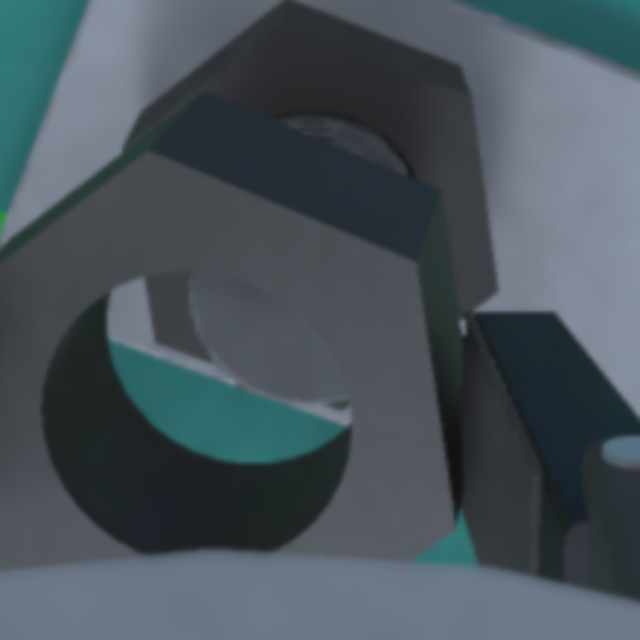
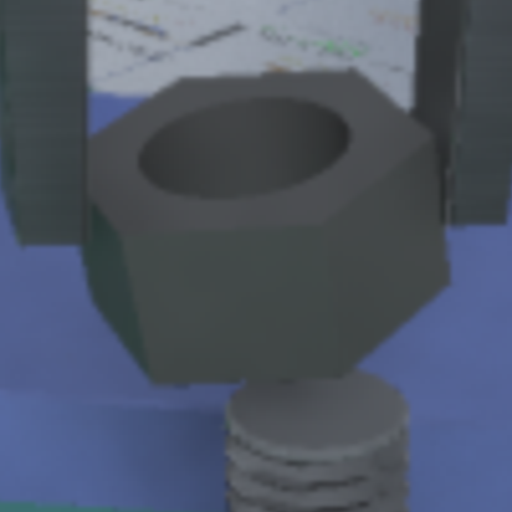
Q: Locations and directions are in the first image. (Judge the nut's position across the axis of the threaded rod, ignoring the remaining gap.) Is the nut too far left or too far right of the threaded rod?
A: left
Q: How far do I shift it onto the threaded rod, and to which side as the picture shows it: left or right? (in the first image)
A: 5.6 mm to the right
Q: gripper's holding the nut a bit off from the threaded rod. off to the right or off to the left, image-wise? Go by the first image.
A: to the left
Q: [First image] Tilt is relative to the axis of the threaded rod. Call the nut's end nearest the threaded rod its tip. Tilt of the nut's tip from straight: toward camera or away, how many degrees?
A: Toward, 4°
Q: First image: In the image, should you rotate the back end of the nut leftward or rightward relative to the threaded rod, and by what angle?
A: Rightward, 8°
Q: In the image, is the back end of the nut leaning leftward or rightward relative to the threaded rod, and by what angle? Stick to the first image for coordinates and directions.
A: Leftward, 8°
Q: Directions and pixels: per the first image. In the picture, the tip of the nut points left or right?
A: right
